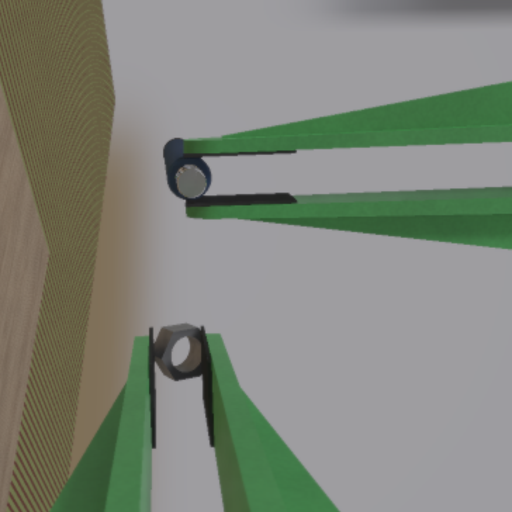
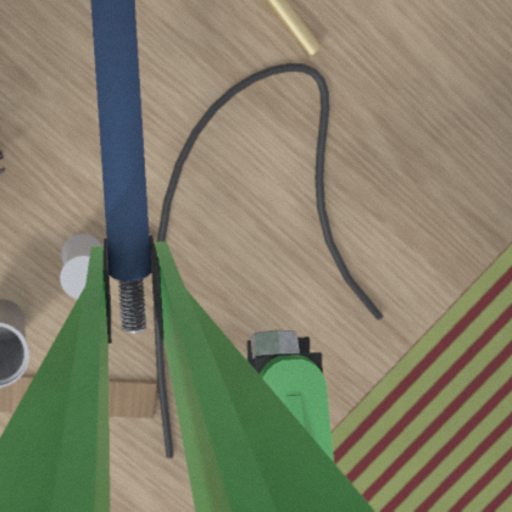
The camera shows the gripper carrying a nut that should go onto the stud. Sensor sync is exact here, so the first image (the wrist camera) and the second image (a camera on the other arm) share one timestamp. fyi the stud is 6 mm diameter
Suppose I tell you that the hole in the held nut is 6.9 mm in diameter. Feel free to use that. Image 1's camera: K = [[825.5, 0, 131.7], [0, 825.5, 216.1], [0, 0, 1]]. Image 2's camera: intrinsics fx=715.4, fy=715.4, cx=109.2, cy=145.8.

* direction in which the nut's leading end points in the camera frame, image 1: [-0.44, -0.07, 0.90]
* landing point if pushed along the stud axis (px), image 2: (272, 312)

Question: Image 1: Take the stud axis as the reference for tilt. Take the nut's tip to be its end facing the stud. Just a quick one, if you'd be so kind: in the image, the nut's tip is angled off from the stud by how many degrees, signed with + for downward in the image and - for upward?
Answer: +3°

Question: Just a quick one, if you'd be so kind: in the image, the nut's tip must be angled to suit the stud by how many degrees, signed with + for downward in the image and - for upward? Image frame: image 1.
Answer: -3°

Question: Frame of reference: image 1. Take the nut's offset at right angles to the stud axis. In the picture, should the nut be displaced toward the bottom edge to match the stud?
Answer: No

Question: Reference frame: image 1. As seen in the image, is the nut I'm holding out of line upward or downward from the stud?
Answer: downward
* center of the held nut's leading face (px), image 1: (174, 348)
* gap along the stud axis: 4.8 mm
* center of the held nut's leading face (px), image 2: (273, 333)
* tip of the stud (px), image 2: (133, 328)
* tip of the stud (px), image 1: (191, 183)

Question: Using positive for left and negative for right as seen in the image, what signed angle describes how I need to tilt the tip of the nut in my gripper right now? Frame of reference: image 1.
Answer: -28°

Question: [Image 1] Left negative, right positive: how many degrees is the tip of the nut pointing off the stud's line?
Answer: -28°
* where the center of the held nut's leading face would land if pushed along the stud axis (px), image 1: (173, 341)
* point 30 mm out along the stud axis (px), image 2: (142, 456)
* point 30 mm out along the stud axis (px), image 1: (199, 199)
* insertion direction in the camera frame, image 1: [0.03, -0.13, 0.99]

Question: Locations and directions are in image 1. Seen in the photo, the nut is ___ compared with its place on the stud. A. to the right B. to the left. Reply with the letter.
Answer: B

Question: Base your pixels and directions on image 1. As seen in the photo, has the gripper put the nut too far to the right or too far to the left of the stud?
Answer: It has put it too far to the left.
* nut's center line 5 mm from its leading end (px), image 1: (187, 354)
